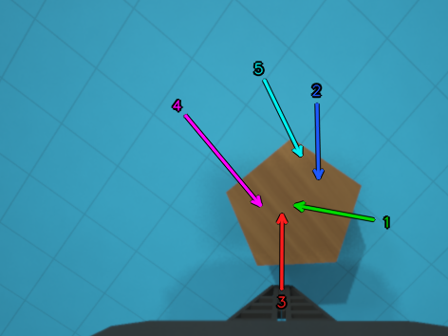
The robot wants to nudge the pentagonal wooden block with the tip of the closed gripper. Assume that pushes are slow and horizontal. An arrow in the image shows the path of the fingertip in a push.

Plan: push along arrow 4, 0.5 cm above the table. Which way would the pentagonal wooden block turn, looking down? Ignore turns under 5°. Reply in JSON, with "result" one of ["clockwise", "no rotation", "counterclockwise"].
{"result": "counterclockwise"}
